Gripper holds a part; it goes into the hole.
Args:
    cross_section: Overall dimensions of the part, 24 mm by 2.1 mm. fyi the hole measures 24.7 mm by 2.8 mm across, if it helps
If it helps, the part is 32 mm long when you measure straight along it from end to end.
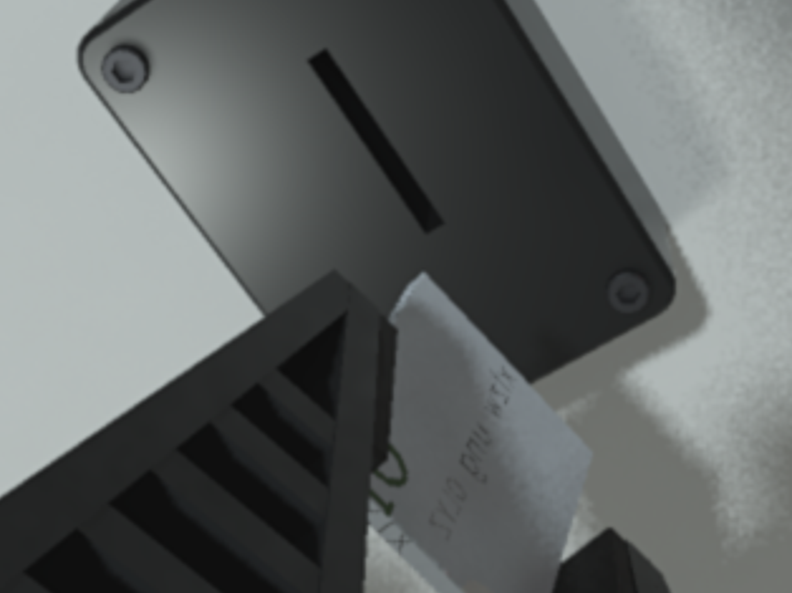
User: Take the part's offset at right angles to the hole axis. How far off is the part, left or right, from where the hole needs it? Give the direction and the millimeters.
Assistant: 16.4 mm right

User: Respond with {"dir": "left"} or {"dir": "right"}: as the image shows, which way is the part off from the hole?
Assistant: {"dir": "right"}

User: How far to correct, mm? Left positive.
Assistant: 16.4 mm

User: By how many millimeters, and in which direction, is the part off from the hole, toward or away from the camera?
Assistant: 6.0 mm away from the camera

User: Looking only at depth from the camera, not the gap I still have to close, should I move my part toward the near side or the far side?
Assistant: Toward the near side.

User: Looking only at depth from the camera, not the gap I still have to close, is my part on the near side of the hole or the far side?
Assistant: It's on the far side.

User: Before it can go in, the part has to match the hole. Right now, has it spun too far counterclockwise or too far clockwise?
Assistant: counterclockwise

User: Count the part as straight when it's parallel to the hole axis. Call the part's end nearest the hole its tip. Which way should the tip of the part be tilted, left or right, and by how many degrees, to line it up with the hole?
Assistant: Left, 10 degrees

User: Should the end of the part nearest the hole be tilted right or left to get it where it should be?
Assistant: left

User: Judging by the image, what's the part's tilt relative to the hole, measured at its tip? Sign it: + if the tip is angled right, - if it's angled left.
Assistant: 10°

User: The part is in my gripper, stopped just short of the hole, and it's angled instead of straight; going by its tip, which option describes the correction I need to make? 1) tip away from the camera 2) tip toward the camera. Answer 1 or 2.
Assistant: 1

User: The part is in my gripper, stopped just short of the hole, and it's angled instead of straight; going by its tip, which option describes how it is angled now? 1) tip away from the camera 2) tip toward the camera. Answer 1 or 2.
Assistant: 2
